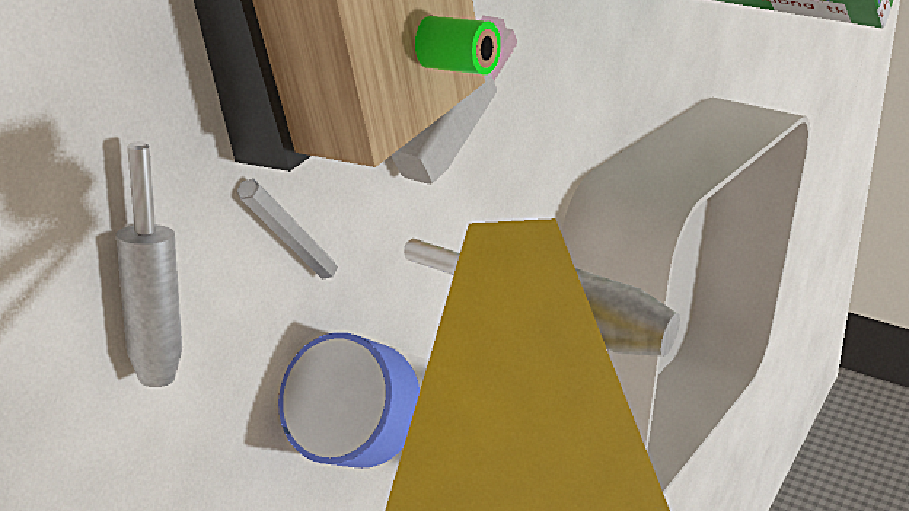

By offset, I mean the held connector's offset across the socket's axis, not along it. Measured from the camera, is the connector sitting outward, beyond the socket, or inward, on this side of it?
Inward
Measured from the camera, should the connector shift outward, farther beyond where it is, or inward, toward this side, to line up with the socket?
Outward
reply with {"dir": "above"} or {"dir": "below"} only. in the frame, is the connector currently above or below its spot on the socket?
{"dir": "below"}
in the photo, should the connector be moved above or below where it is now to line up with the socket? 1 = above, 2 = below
1
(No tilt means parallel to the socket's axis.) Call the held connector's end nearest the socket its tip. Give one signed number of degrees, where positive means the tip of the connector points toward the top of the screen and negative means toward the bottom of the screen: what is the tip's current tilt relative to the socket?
5
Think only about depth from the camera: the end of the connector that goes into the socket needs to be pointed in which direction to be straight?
Away from the camera
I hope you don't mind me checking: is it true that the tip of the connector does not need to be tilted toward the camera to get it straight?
Yes
